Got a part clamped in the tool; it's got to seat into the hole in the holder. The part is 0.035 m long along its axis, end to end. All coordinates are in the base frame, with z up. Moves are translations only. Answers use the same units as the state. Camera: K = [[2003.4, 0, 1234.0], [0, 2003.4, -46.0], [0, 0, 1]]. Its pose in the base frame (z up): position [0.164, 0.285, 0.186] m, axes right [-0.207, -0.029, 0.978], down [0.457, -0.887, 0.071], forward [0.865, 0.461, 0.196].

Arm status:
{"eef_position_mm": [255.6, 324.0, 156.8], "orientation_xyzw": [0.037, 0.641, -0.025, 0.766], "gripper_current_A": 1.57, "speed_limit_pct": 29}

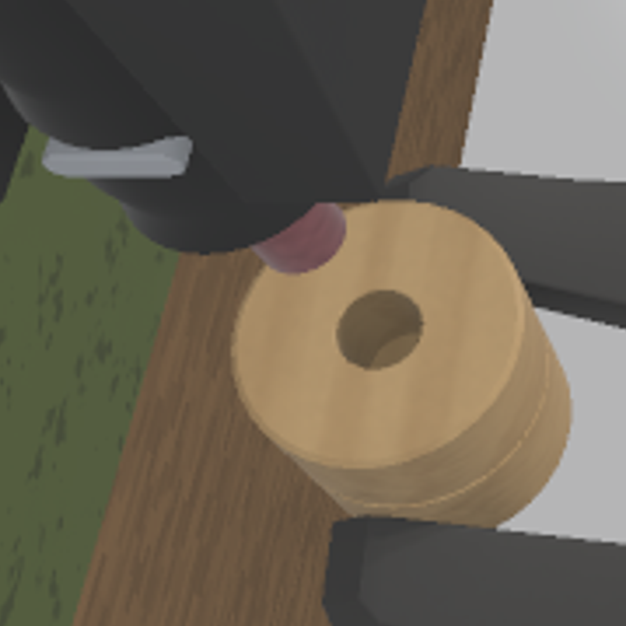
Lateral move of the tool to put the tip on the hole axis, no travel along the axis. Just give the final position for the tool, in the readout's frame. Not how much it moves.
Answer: [255.6, 325.6, 155.8]
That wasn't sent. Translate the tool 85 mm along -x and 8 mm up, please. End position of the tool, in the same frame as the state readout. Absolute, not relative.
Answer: [170.6, 324.0, 164.8]
